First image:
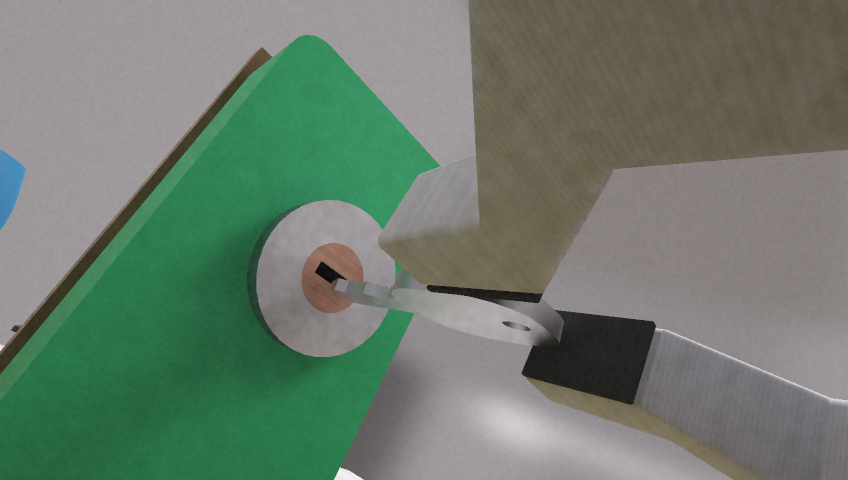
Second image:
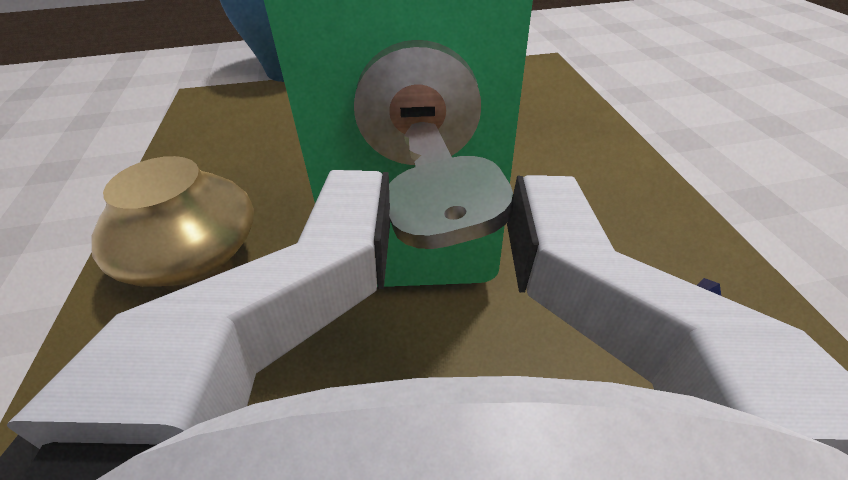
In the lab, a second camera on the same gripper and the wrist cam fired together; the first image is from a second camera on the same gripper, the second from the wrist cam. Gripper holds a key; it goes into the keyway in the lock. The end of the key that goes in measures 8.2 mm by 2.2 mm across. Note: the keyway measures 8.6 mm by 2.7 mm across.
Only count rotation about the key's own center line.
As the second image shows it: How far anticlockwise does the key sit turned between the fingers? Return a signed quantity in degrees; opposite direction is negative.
12

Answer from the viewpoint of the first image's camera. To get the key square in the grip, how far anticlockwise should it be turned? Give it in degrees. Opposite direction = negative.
-12

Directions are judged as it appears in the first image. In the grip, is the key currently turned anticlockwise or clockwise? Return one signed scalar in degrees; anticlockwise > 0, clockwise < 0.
12

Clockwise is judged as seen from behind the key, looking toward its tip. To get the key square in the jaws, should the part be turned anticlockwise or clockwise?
Clockwise
